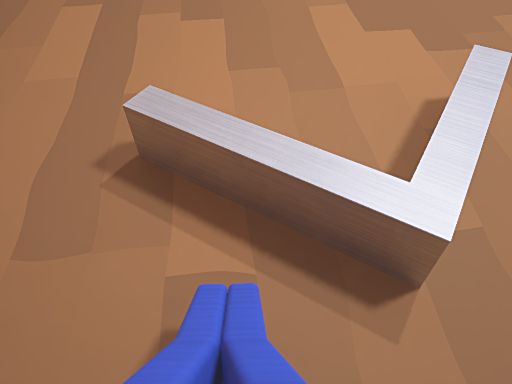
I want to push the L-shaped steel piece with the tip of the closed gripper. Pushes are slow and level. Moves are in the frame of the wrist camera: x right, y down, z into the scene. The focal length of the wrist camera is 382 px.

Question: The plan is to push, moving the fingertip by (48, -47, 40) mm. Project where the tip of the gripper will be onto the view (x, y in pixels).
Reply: (345, 171)

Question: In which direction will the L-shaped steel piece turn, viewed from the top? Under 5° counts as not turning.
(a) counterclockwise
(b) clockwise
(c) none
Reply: c

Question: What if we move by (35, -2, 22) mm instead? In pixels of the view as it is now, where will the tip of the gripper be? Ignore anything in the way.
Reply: (322, 285)

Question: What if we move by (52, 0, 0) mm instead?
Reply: (386, 308)
